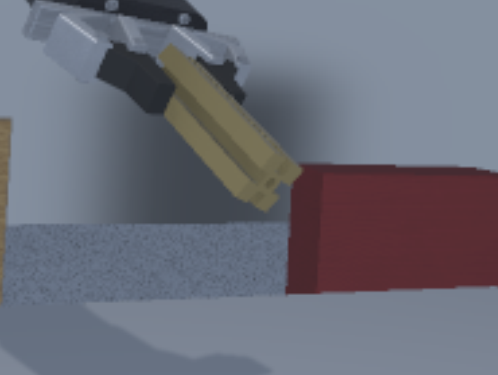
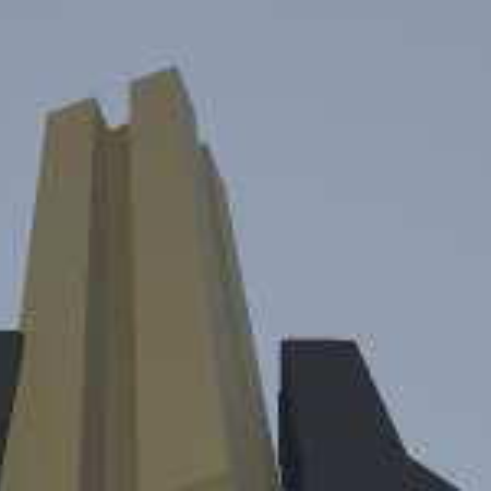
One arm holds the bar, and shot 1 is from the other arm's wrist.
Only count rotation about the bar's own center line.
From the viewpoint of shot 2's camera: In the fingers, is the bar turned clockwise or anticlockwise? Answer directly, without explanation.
Anticlockwise
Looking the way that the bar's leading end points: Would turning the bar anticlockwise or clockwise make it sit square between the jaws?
Clockwise
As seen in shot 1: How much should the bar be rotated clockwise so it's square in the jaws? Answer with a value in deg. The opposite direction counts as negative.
-21.7
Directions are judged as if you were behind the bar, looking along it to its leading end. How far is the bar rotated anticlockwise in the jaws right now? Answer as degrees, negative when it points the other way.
21.7
